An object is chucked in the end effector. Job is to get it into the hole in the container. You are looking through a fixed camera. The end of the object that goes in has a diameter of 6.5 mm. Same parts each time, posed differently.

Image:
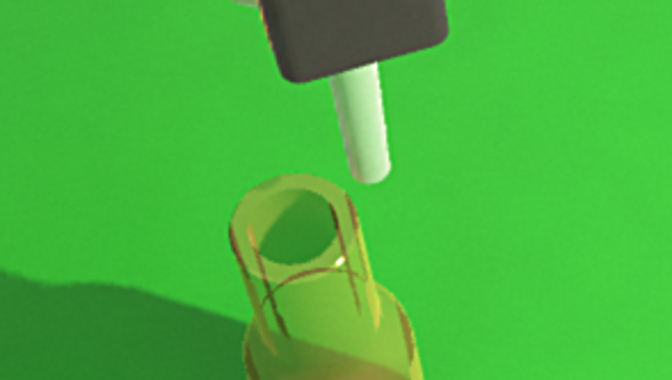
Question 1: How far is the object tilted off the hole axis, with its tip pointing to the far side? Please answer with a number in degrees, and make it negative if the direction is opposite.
0
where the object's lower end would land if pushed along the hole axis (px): (379, 208)
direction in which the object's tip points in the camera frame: [-0.02, 0.40, 0.92]

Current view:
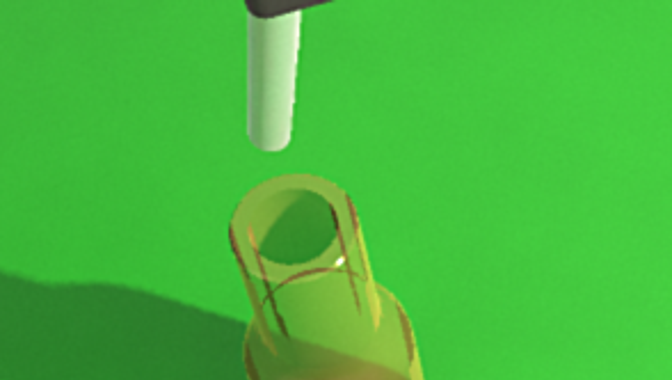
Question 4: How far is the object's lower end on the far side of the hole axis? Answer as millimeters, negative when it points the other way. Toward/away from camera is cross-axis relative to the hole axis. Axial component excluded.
1.9
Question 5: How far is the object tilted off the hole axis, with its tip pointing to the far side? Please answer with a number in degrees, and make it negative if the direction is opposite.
0
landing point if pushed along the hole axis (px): (292, 214)
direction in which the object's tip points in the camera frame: [-0.18, 0.44, 0.88]

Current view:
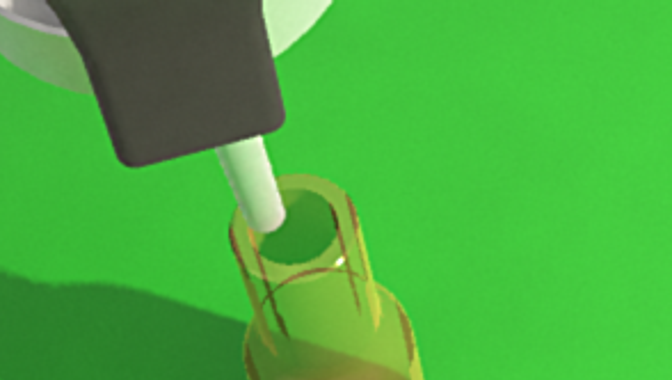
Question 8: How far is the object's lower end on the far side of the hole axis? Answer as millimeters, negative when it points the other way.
-0.1
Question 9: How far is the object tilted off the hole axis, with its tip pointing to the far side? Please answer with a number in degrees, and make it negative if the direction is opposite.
1
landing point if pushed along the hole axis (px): (270, 233)
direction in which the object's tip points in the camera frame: [0.03, 0.36, 0.93]

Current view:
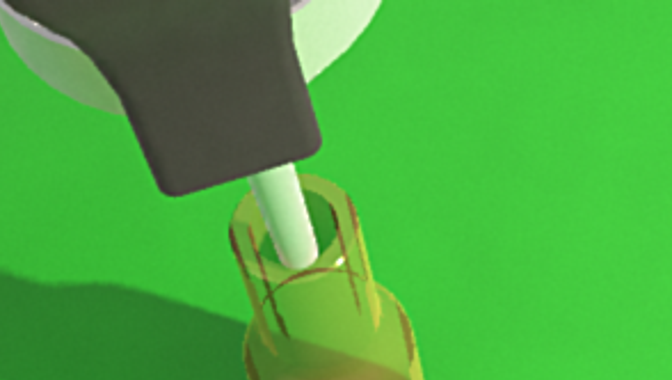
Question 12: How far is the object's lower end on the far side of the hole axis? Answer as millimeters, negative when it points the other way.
-4.9
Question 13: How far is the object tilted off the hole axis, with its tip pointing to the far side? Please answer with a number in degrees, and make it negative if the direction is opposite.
-2
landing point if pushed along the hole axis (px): (299, 256)
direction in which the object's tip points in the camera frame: [0.04, 0.40, 0.91]

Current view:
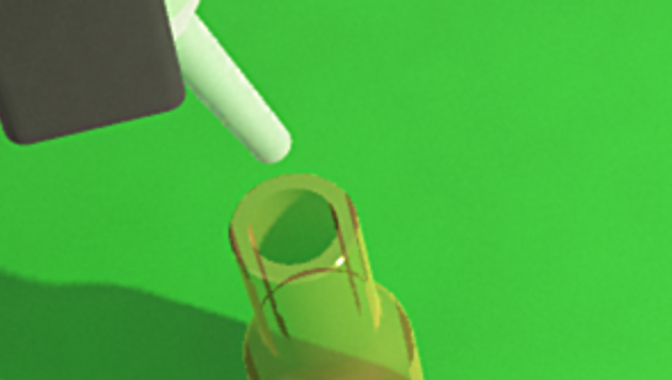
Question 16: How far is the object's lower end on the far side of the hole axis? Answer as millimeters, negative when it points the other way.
0.6
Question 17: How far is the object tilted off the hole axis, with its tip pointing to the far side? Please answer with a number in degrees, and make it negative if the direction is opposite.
4
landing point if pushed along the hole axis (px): (294, 222)
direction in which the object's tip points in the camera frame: [0.22, 0.24, 0.95]
